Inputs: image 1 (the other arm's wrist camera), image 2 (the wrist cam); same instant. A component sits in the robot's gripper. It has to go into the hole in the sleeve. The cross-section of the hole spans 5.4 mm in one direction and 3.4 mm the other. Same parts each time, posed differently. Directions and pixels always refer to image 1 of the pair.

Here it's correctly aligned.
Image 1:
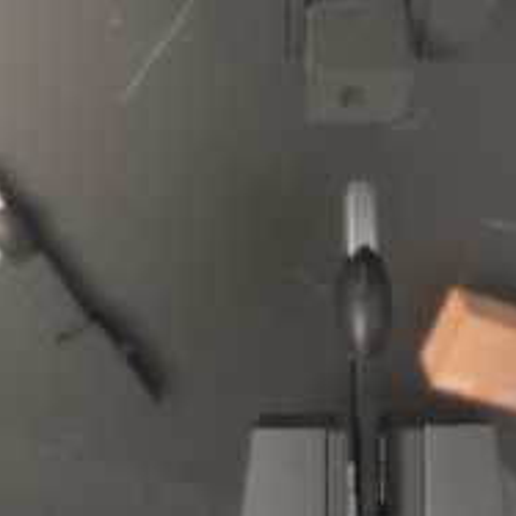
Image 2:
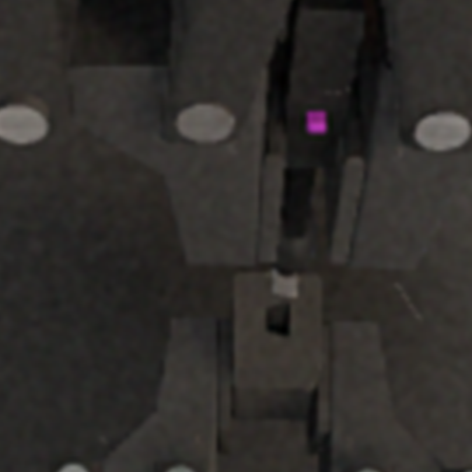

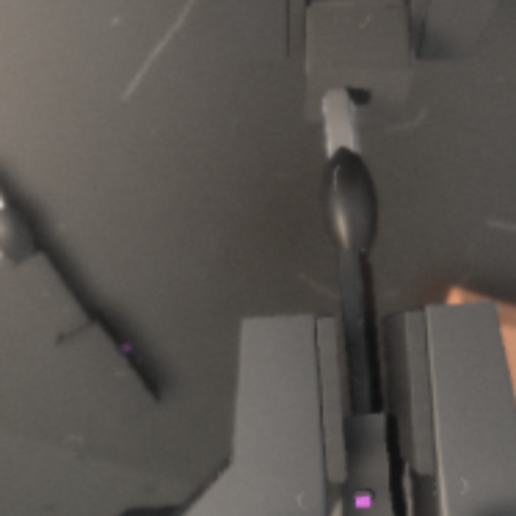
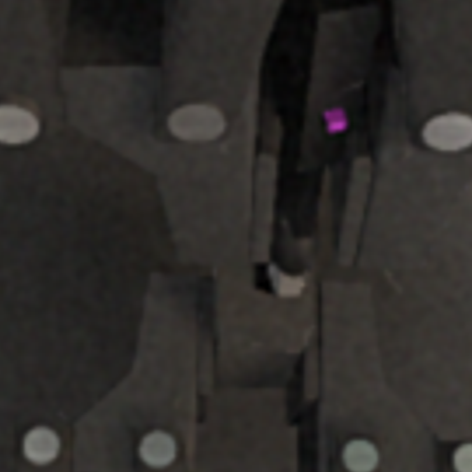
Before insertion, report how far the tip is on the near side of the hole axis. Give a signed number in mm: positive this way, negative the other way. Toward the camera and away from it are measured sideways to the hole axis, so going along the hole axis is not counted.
1.4

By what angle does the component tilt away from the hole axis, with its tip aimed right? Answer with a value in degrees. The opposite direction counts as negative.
-4

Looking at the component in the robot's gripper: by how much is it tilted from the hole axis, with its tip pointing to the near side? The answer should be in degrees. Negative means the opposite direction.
1
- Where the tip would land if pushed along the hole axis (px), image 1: (339, 92)
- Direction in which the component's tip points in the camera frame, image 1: [-0.07, -0.94, 0.33]
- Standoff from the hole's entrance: 0.2 mm

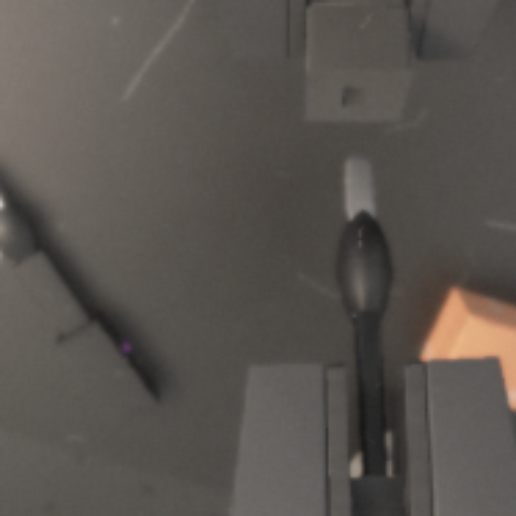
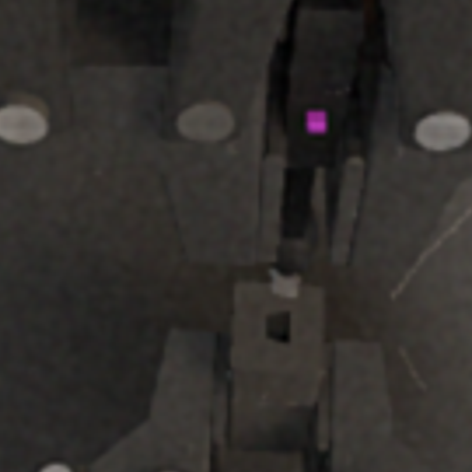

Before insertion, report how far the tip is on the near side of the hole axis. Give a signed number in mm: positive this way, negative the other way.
-1.3

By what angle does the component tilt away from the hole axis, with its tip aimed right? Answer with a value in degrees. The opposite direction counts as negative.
-1

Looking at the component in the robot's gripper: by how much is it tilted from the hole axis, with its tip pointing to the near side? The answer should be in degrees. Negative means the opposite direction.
-10
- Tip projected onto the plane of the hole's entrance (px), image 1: (355, 101)
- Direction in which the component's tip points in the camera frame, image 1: [-0.02, -0.87, 0.50]
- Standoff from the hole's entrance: 8.1 mm

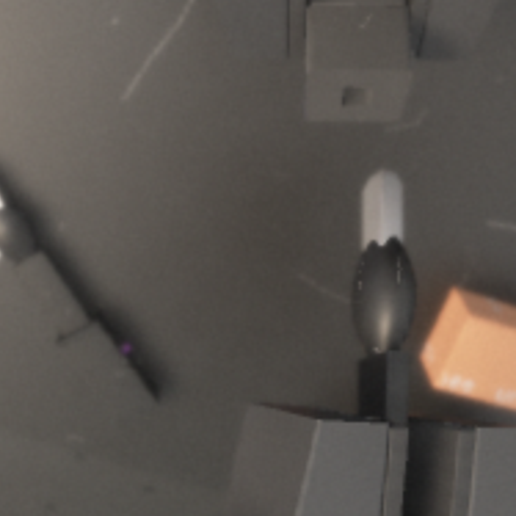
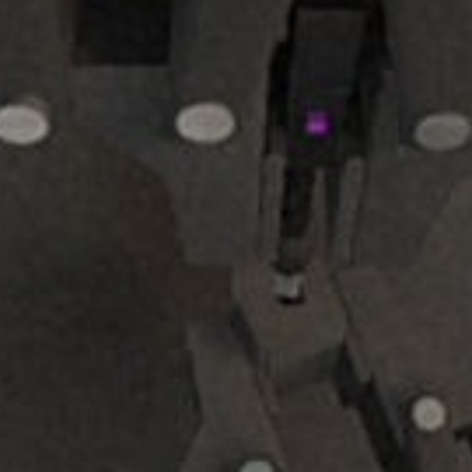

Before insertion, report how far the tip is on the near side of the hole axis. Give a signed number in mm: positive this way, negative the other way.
3.2

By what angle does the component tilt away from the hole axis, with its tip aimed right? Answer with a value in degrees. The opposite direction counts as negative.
2
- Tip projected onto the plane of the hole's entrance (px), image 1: (379, 84)
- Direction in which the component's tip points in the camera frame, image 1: [0.04, -0.94, 0.33]
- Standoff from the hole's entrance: 11.6 mm
